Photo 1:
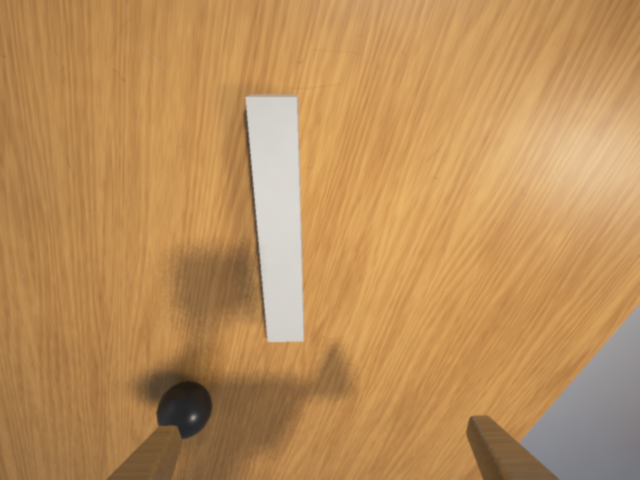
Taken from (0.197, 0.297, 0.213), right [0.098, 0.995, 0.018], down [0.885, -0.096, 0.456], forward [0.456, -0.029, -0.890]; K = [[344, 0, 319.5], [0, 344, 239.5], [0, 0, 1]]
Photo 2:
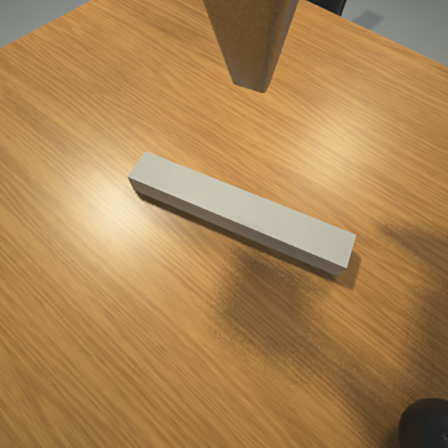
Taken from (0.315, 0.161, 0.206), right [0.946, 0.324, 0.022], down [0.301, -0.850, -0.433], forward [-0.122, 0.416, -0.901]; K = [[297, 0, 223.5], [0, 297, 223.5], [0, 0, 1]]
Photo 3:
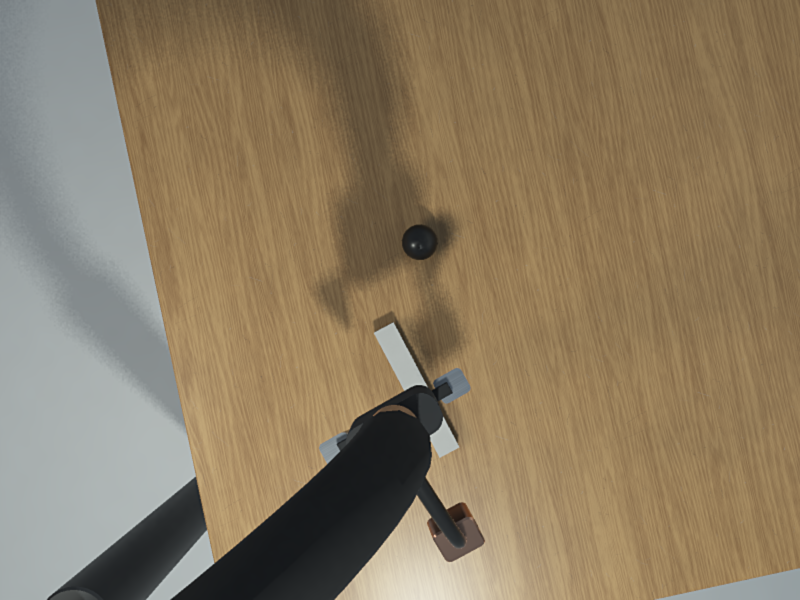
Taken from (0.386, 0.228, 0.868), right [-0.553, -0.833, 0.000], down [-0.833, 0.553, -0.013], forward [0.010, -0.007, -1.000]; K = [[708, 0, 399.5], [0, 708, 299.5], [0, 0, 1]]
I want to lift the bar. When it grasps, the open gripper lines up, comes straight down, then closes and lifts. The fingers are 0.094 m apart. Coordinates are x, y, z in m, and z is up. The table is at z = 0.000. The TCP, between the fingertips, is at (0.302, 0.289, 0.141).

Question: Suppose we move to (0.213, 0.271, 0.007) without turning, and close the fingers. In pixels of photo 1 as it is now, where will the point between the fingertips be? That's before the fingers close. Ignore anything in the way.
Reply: (269, 101)

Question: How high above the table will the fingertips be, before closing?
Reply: 0.007 m

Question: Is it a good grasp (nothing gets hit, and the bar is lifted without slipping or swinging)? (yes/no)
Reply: yes

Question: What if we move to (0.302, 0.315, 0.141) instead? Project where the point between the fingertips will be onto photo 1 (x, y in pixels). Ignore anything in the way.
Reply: (403, 422)

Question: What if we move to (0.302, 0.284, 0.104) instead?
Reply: (308, 348)

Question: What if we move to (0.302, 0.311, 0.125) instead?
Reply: (381, 383)

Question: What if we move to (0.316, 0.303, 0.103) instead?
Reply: (355, 364)

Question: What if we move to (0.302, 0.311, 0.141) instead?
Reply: (391, 423)

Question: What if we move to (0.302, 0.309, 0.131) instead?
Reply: (379, 398)

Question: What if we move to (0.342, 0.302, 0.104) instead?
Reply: (356, 405)
